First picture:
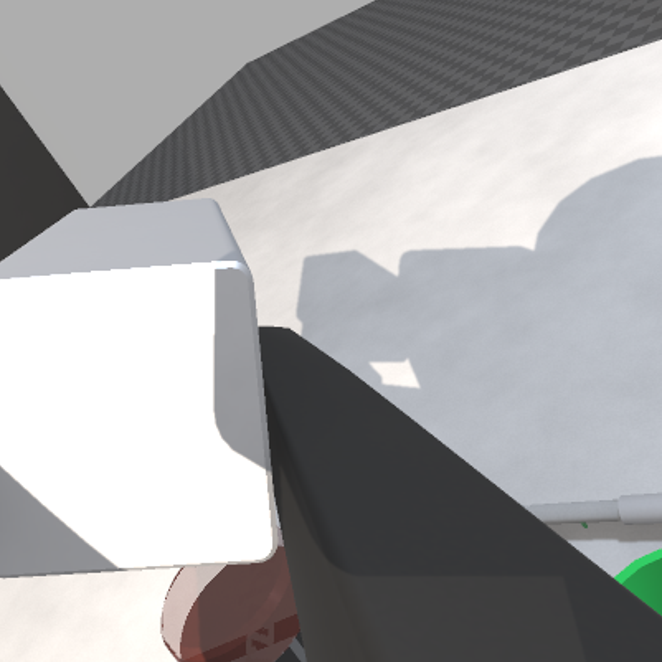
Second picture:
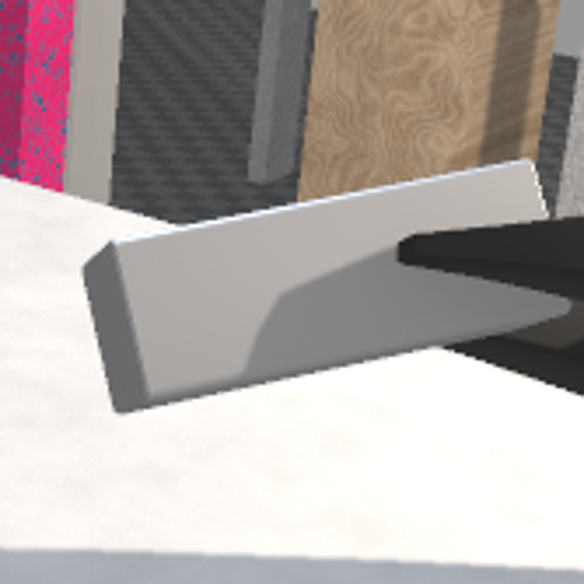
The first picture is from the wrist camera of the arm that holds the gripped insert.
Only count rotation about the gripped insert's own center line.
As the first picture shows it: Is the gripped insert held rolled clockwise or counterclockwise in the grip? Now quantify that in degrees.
counterclockwise, 5 degrees
